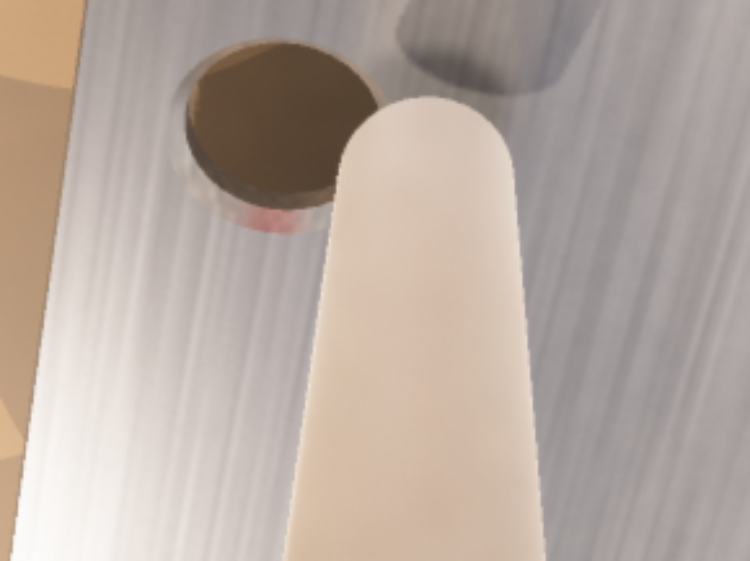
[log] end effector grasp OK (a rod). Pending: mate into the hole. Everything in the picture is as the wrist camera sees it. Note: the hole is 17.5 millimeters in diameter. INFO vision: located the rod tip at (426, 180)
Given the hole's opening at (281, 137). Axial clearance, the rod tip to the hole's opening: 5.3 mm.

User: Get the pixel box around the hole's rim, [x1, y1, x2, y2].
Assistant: [181, 52, 380, 220]
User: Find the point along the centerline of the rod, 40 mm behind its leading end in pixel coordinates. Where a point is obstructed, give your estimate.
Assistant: (417, 469)
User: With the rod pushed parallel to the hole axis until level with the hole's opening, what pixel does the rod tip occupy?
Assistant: (429, 142)
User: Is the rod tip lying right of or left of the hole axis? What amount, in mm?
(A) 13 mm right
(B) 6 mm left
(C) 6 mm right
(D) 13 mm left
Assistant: A
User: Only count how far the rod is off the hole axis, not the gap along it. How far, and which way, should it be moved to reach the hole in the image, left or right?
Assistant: 13 mm left
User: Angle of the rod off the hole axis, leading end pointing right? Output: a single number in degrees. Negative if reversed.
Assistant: -0.8
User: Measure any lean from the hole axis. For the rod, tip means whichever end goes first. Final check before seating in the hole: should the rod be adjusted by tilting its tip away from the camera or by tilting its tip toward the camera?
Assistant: It should be adjusted by tilting its tip 12.0° toward the camera.
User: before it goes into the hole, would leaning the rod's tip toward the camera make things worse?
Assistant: no
